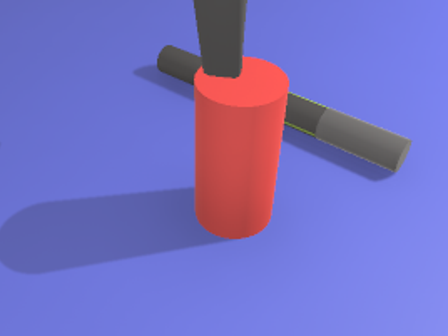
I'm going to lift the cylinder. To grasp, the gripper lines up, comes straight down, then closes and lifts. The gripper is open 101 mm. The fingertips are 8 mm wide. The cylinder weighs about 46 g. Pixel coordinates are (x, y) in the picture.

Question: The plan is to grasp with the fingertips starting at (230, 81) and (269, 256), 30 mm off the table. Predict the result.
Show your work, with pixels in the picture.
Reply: Way in: clear.
The fingers overlap it by 33 mm from their tips.
Width at the pads: 31 mm
Once gripped, the pads press on it head-on.
Weight: about 46 g
Center of mass: (236, 151), 4 mm horizontally from the middle of where it's gripped
The pads can hold that.
Answer: It's held firmly, and lifts cleanly.
